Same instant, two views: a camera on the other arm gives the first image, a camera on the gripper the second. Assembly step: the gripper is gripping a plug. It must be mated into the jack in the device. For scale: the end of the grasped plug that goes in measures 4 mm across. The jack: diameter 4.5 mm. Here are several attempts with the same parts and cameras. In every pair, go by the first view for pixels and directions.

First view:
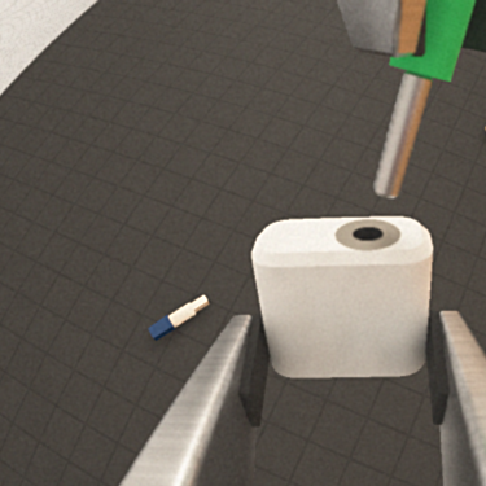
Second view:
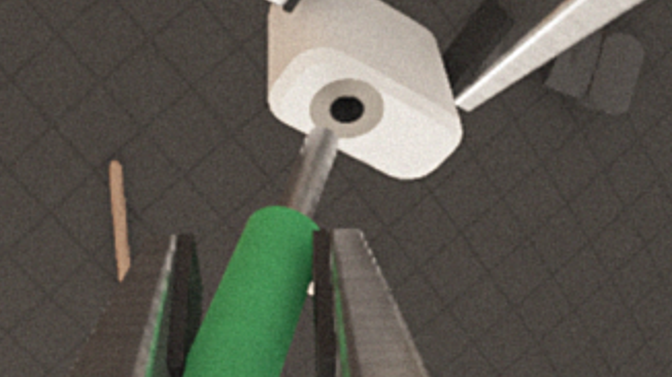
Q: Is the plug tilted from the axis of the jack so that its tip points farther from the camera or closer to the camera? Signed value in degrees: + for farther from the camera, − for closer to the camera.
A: -6.8

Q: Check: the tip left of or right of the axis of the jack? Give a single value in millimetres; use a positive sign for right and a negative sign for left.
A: 2
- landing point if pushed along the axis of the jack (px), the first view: (385, 227)

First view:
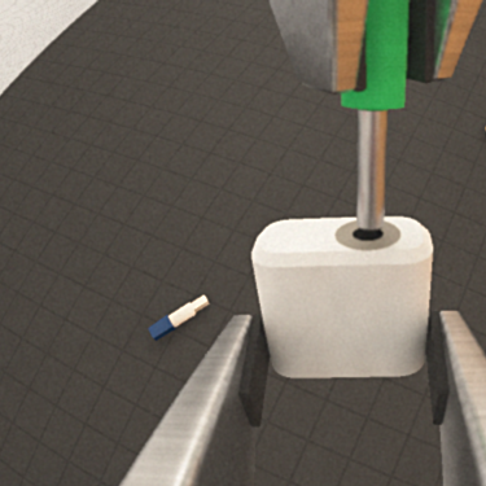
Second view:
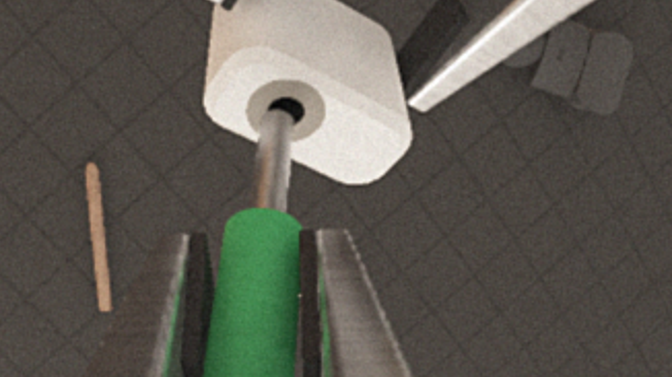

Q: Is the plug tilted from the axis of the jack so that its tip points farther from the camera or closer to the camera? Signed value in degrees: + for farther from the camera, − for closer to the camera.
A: -5.8

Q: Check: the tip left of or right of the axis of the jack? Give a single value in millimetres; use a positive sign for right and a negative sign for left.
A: 0
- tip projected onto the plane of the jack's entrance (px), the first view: (370, 229)
